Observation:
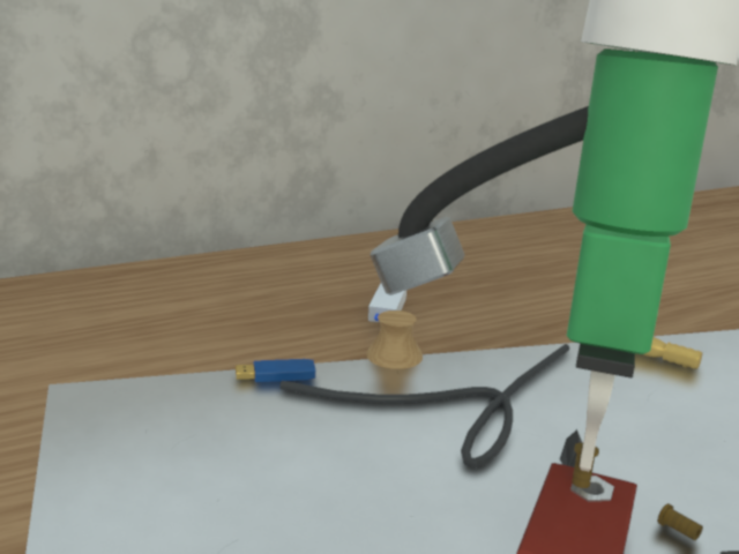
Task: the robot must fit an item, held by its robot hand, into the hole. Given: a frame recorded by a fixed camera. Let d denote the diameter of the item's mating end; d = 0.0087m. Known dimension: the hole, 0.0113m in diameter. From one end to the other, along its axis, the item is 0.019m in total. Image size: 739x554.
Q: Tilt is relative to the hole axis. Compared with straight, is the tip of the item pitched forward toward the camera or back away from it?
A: The tip is pitched forward toward the camera.

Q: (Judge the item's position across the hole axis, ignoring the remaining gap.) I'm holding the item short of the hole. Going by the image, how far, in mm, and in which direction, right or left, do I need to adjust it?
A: 5.6 mm, right

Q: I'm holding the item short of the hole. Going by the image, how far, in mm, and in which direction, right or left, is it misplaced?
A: 5.6 mm, left

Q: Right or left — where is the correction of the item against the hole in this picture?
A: Right
